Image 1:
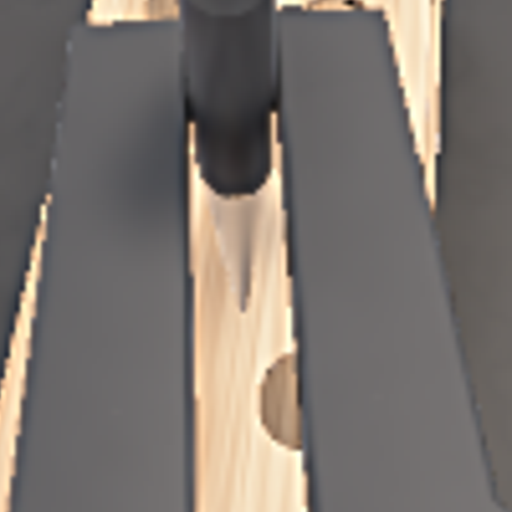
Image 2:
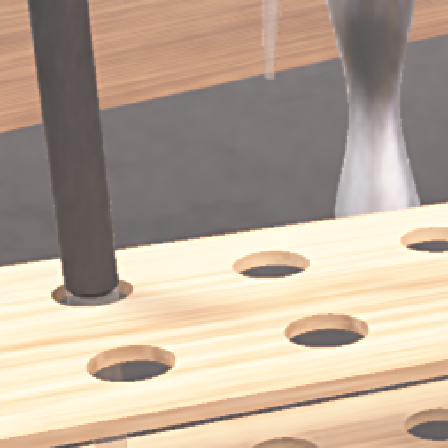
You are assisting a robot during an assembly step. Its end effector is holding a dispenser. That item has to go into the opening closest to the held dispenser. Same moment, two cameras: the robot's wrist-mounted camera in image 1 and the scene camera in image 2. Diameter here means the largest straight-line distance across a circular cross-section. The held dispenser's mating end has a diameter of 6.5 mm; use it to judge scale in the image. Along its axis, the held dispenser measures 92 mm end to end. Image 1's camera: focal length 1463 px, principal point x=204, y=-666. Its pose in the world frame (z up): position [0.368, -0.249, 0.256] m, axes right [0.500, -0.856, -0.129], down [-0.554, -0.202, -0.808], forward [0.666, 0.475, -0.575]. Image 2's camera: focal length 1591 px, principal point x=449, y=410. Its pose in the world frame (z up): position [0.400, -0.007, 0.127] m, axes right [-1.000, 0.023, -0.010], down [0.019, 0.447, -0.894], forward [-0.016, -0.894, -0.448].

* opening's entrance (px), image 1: x=299, y=399
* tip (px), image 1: x=242, y=305
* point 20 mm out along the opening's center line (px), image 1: x=283, y=330
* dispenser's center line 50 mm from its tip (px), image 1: x=234, y=160
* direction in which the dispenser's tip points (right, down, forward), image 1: [0.03, 0.71, 0.70]
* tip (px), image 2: x=269, y=78
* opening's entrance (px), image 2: x=271, y=264
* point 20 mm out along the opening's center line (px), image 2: x=261, y=115
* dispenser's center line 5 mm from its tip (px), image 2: x=270, y=36
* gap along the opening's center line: 26 mm
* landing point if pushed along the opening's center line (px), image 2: x=281, y=274
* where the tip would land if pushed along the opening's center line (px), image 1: x=266, y=396
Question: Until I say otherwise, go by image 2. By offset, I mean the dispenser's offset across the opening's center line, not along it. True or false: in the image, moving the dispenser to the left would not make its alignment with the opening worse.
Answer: True
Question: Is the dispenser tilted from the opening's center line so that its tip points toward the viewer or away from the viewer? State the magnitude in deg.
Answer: toward, 9 degrees
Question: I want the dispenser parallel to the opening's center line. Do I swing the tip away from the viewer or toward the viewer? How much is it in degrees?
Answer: away, 9 degrees
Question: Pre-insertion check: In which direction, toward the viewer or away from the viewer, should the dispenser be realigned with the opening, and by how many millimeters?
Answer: Away from the viewer, 4 mm
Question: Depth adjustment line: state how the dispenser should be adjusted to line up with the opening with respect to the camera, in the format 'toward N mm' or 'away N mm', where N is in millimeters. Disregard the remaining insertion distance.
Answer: away 4 mm
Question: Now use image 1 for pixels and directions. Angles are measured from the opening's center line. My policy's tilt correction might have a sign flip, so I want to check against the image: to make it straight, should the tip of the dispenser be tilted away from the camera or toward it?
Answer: The tip should be tilted toward the camera.
